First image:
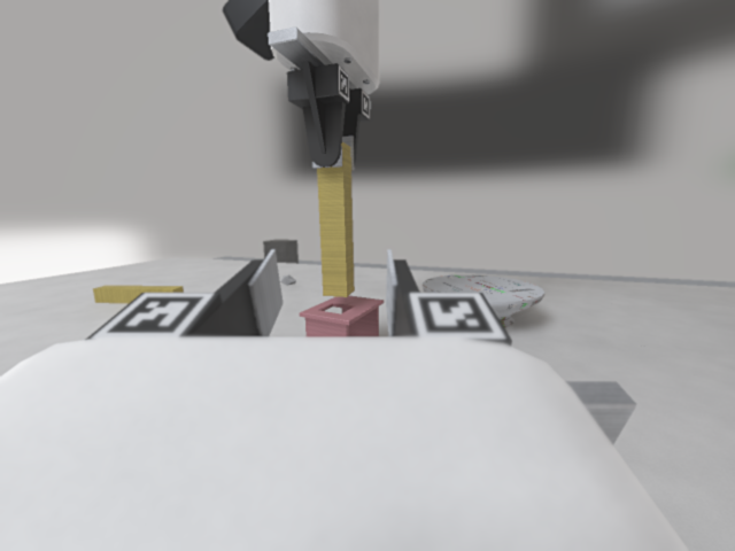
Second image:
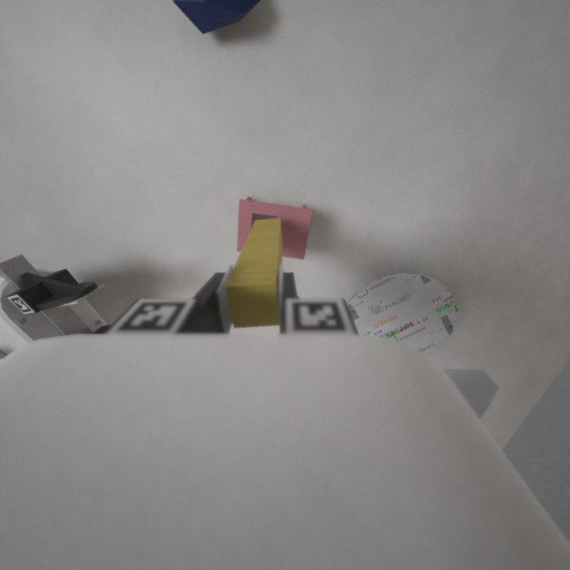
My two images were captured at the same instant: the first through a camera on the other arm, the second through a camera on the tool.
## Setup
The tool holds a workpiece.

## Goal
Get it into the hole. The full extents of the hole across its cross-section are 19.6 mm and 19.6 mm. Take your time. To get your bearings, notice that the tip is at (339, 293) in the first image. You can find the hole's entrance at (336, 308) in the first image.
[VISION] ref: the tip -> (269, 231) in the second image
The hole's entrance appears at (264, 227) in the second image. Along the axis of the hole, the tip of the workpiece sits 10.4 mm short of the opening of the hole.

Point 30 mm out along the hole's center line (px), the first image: (335, 269)
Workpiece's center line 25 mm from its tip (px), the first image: (338, 261)
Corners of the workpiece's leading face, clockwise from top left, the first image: (322, 295), (332, 289), (354, 291), (347, 297)
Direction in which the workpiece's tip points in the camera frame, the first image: [0.02, 0.98, 0.19]
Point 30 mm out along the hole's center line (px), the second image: (260, 239)
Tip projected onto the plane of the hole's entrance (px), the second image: (269, 227)
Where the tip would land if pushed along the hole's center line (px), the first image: (339, 306)
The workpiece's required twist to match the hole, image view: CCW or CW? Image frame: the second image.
CW
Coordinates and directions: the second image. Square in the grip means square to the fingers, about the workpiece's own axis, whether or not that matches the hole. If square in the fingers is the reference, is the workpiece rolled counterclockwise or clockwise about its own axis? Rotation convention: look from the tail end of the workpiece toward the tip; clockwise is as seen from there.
Counterclockwise
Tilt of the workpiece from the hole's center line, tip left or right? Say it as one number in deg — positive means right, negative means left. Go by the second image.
0
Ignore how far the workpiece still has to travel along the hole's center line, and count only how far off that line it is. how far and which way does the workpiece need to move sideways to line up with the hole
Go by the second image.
5 mm left
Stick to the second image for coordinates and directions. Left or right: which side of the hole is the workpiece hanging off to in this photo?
right
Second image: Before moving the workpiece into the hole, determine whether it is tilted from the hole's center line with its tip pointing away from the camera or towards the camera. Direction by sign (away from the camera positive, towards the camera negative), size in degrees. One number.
1
